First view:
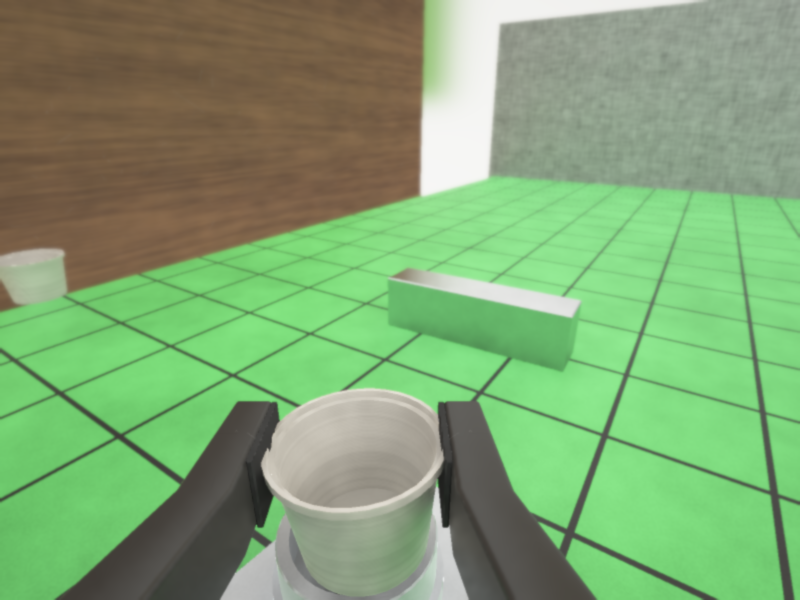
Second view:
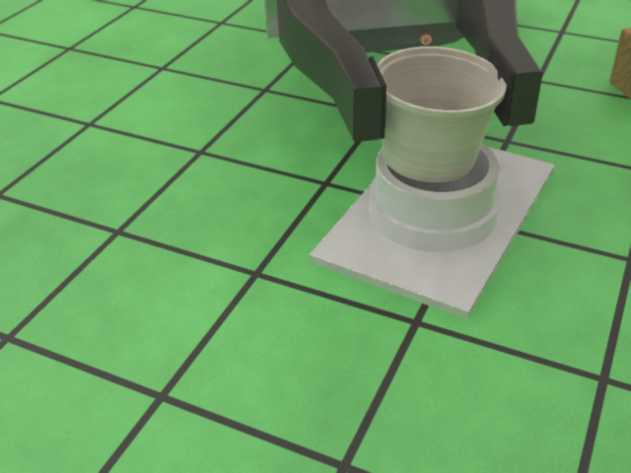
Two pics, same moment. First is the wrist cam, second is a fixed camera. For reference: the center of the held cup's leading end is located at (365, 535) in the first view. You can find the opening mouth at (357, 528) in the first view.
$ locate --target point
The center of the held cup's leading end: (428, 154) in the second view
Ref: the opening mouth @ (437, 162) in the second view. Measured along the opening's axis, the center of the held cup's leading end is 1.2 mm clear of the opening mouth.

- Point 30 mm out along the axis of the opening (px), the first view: (352, 435)
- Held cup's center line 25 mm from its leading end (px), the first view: (357, 455)
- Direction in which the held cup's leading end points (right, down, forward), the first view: [0.05, 0.93, 0.36]
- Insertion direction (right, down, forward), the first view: [0.00, 0.92, 0.39]
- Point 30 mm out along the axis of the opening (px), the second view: (444, 83)
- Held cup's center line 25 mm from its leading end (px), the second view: (437, 90)
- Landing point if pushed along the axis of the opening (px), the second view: (428, 157)
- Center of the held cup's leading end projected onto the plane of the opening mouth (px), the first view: (365, 538)
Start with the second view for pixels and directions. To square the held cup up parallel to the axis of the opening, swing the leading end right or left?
Right
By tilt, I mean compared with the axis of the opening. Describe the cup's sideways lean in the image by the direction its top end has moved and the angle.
Right, 3°
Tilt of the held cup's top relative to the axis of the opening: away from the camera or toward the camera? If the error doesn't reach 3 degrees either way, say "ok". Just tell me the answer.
ok
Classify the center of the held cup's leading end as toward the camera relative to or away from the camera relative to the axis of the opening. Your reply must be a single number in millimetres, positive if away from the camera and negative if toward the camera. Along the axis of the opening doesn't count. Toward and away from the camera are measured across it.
2.2
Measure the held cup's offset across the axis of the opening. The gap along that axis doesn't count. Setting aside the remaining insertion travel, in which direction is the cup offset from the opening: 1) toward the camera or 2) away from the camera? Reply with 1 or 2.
2
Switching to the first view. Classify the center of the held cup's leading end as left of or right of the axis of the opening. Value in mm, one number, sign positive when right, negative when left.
2.0
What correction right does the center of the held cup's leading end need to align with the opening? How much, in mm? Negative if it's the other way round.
-2.0
